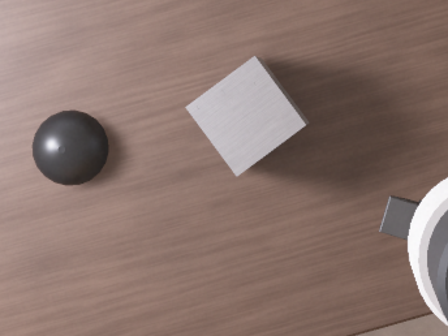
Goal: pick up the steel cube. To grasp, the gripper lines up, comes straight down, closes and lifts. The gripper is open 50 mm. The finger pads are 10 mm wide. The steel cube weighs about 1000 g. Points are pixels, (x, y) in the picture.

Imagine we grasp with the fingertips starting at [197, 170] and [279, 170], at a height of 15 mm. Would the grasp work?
No.
